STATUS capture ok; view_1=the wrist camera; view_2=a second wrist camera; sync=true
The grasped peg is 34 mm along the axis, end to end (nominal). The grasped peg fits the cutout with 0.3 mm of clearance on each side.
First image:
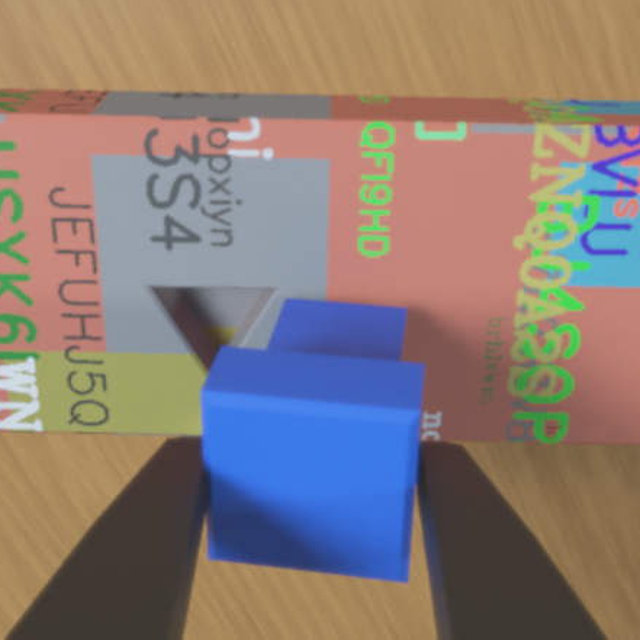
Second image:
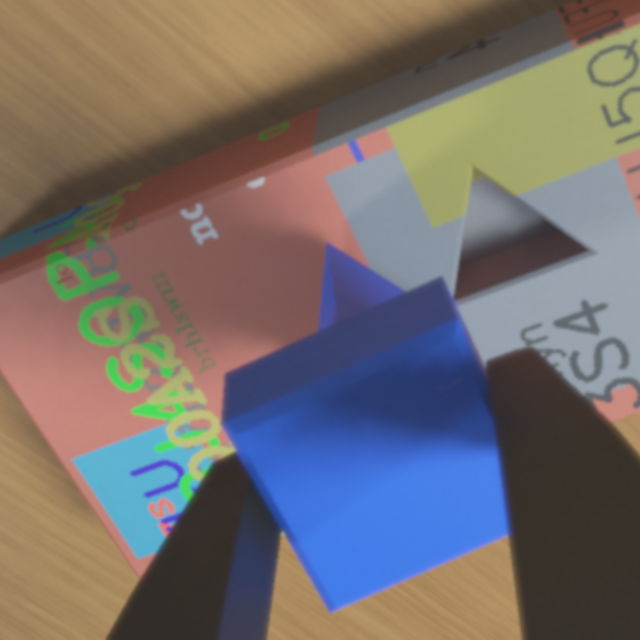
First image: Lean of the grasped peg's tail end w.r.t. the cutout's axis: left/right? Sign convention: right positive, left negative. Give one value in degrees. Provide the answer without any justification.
-7

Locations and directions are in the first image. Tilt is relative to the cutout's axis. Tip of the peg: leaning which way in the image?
Right

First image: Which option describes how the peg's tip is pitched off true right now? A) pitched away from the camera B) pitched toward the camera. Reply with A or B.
B

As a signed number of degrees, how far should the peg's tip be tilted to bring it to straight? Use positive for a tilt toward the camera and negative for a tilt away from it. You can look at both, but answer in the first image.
-2°
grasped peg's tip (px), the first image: (344, 333)
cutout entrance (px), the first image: (213, 322)
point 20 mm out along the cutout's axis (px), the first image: (194, 400)
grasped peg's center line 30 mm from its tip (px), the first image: (312, 472)
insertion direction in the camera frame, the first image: [0.01, -0.39, 0.92]
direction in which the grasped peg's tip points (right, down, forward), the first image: [0.15, -0.41, 0.90]
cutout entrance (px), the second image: (505, 243)
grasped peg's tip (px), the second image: (361, 309)
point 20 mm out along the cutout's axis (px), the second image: (523, 334)
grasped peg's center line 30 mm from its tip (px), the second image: (387, 453)
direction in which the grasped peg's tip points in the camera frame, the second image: [-0.10, -0.31, 0.94]
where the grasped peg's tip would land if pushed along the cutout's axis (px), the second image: (361, 298)
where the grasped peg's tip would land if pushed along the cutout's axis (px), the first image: (344, 324)

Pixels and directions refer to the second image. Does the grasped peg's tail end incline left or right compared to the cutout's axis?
right
